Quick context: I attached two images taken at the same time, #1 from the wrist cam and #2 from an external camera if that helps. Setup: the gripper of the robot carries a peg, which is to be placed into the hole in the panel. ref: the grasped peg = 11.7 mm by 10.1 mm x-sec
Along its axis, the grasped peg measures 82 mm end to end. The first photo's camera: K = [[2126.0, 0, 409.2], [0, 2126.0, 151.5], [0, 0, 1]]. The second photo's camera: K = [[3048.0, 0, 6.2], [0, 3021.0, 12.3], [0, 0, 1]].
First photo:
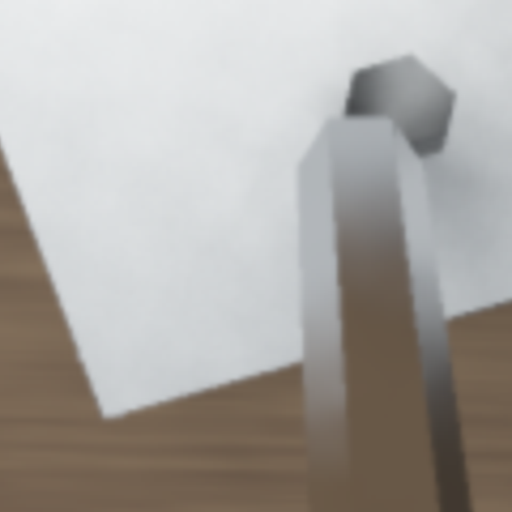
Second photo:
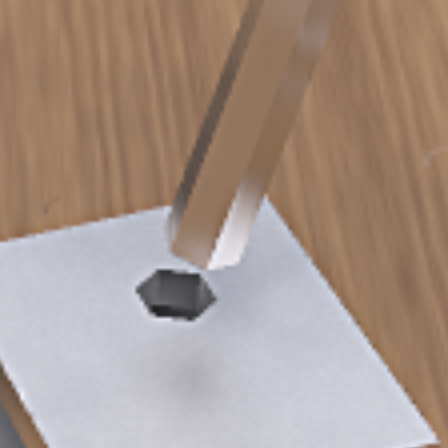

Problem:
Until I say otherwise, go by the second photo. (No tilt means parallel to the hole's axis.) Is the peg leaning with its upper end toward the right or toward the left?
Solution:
Its upper end is leaning toward the right.
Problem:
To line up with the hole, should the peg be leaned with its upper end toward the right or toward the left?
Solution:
Its upper end should be leaned toward the left.
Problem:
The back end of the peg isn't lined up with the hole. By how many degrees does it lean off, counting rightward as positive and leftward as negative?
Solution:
+12°
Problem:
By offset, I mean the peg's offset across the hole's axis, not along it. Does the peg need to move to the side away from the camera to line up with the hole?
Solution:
Yes
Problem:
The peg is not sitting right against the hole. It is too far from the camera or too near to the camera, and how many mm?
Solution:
Too near to the camera, by 3.0 mm.
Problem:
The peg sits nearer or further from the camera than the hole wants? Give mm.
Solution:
Nearer, 3.0 mm.
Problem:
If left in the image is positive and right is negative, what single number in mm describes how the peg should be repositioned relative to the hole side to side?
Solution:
+2.6 mm
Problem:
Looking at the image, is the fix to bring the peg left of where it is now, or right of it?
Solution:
The fix is to bring it left.
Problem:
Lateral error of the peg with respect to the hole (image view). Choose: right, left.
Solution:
Right
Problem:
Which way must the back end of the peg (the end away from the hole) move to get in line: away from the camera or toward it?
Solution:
Toward it
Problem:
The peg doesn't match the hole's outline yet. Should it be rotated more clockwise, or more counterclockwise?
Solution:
It should be rotated more counterclockwise.
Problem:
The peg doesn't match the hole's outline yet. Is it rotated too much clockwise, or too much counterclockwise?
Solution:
It's rotated too much clockwise.
